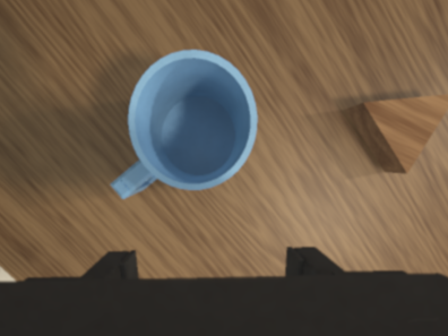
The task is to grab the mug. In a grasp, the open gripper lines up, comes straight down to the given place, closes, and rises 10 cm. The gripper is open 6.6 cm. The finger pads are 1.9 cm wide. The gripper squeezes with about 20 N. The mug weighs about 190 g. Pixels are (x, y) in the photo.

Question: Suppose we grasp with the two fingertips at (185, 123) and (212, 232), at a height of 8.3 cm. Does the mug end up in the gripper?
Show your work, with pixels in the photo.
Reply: Way in: clear.
The fingers overlap it by 0.8 cm from their tips.
Width at the pads: 0.5 cm
Once gripped, the pads press on it about 5° from head-on.
Weight: about 190 g
Center of mass: (189, 139), 3.0 cm horizontally from the middle of where it's gripped
The pads can hold that.
Answer: Yes.
